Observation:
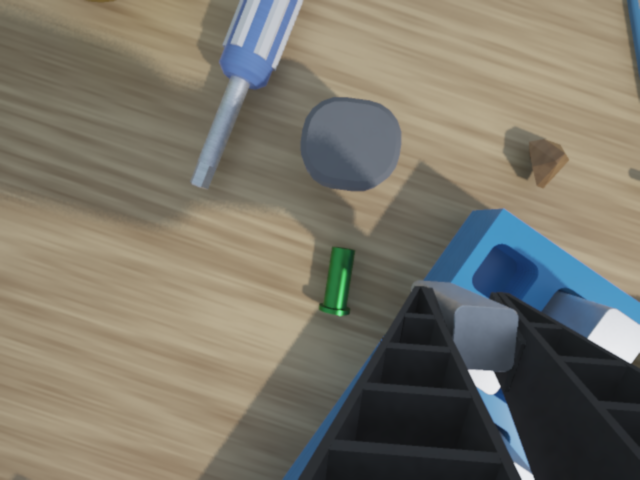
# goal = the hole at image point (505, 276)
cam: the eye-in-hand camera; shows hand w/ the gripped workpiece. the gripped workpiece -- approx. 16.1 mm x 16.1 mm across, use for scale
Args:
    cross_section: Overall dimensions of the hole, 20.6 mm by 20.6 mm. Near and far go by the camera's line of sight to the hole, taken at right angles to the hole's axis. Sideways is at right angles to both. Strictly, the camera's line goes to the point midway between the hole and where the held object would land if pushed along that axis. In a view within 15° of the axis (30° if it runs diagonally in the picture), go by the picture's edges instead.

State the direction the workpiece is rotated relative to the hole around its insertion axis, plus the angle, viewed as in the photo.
counterclockwise, 30°

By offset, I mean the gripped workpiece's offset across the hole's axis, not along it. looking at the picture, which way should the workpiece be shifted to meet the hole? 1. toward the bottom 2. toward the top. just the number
2

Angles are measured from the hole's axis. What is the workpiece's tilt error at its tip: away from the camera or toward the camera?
The tip is off by 2° toward the camera.

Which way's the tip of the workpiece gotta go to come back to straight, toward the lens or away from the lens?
Away

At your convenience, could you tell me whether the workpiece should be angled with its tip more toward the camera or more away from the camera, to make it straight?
Away

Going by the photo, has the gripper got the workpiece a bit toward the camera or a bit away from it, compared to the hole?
A bit toward the camera, 23.0 mm.

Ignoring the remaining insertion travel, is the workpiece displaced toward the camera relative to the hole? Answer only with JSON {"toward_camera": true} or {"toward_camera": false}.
{"toward_camera": true}
